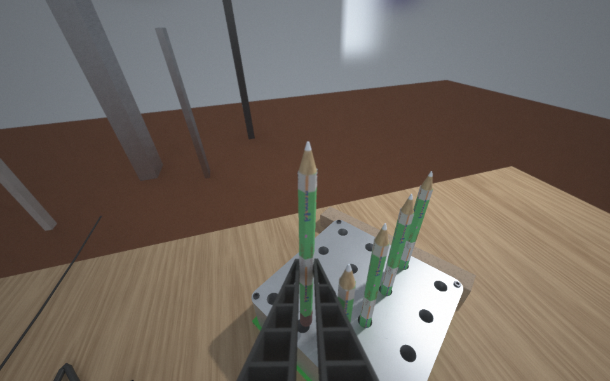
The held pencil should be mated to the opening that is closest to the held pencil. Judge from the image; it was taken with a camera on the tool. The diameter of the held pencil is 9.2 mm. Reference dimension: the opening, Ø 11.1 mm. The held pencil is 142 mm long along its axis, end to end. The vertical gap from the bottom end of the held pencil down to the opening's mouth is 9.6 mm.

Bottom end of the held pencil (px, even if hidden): (306, 321)
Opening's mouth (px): (302, 325)
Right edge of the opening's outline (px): (309, 324)
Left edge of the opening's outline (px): (295, 326)
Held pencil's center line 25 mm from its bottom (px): (306, 302)
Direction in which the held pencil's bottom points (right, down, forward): [-0.01, 0.82, 0.57]
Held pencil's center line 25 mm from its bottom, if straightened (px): (304, 302)
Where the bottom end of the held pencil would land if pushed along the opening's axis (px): (306, 327)
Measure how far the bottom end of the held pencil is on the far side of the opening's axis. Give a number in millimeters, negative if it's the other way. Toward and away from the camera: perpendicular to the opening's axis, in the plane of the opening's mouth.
-1.6
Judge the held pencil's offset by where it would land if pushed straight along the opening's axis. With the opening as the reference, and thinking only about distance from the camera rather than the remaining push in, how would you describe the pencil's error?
Closer to the camera than the target
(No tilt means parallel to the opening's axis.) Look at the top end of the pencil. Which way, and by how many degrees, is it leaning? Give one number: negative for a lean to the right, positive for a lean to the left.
-3°
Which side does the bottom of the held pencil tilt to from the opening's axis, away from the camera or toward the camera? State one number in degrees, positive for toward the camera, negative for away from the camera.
1
